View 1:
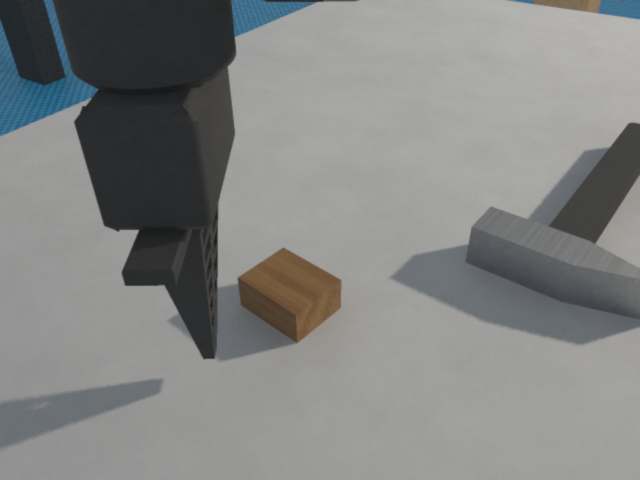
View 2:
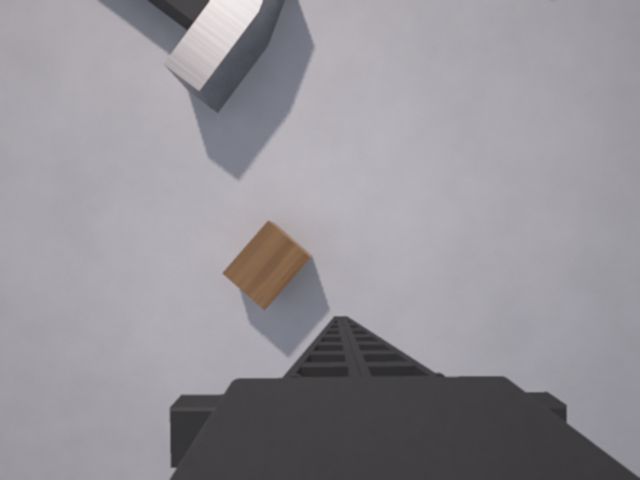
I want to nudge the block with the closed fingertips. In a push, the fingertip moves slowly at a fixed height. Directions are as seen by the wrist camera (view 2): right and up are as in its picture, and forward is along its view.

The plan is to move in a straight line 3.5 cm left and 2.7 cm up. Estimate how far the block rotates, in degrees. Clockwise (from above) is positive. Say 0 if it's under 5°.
0

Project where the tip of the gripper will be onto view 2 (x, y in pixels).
(279, 273)
